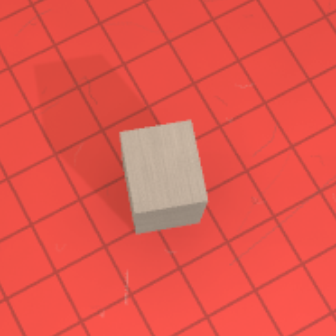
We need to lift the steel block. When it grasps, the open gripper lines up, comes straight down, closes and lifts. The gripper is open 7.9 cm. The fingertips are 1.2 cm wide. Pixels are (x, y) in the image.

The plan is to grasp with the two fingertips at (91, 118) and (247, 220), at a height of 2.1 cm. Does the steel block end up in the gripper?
Yes.
